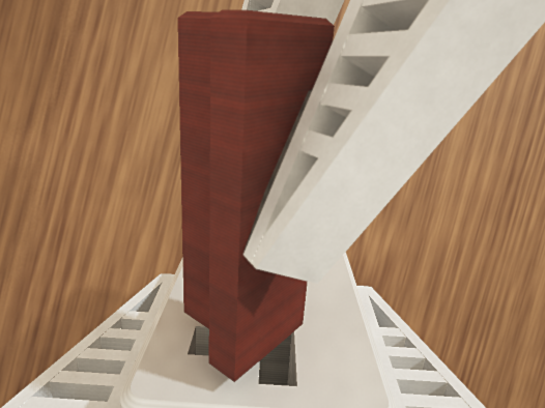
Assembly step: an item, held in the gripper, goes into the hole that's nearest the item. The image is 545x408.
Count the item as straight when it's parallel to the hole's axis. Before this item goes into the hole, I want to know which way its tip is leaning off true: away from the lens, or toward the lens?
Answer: Away from the lens
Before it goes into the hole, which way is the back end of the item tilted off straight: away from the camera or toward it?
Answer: The back end is tilted 2° toward the camera.
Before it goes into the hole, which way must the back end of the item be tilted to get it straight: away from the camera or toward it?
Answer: The back end must be tilted 2° away from the camera.
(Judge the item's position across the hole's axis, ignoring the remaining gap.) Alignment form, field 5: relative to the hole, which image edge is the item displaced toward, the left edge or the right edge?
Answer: Left edge
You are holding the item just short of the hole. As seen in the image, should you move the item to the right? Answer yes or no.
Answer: Yes
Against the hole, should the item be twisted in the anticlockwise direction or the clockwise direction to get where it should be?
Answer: anticlockwise
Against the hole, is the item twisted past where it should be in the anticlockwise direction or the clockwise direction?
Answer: clockwise
